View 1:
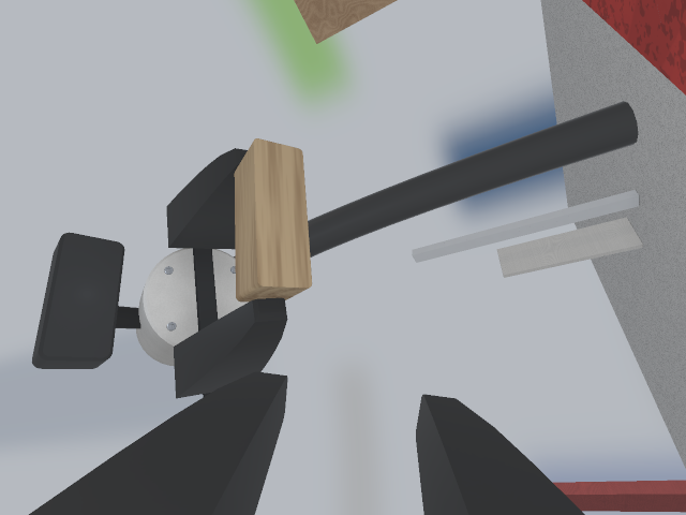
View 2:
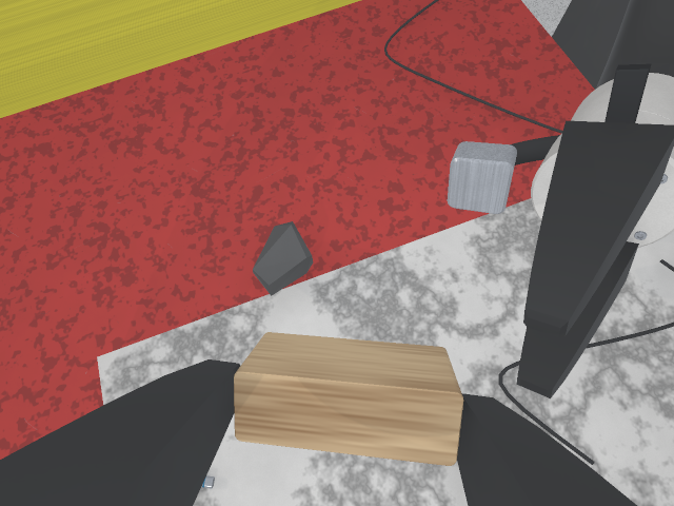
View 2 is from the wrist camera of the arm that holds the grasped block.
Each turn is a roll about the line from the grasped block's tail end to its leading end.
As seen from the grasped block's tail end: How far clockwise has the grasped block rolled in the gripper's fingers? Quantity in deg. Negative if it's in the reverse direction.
-4

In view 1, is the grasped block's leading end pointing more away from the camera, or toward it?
toward
